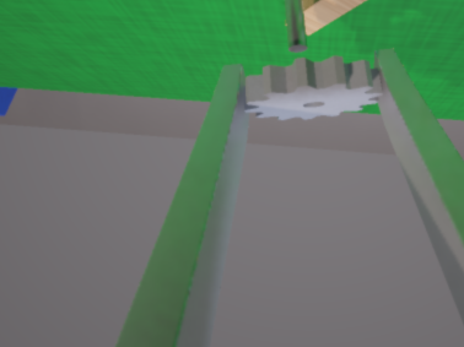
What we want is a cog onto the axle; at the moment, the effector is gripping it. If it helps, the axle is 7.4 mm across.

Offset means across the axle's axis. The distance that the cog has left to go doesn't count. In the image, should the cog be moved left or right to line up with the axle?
Left
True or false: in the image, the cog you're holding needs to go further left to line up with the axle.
True
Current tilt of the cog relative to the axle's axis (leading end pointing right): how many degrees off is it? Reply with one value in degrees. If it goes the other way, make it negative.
0
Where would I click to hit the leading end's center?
[311, 80]
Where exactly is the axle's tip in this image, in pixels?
[297, 48]
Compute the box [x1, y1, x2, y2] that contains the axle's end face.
[288, 44, 307, 52]
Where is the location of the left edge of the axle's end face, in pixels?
[288, 49]
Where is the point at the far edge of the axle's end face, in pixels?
[298, 52]
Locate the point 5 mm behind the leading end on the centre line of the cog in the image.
[312, 93]
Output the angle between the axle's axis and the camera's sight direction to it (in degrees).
68°
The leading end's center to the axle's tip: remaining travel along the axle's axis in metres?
0.014 m
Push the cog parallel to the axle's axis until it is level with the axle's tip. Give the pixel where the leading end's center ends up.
[308, 47]
